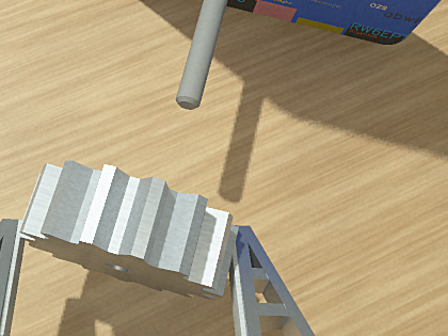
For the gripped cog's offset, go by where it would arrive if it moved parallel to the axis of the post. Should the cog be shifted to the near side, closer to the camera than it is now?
Yes
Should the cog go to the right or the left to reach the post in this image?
The right
